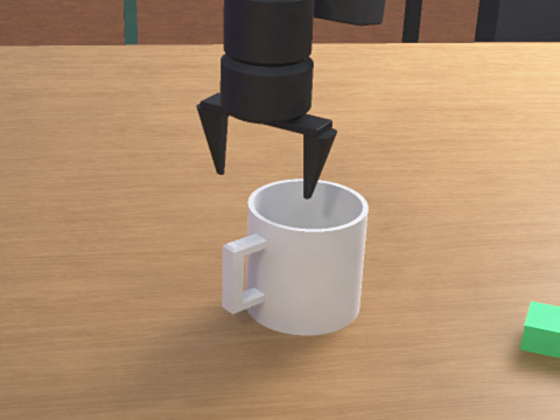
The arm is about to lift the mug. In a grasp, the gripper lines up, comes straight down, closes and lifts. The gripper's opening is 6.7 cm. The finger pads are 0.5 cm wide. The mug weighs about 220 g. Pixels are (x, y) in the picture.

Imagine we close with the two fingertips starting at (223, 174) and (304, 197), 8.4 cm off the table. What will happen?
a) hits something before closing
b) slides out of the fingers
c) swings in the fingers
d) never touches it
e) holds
d
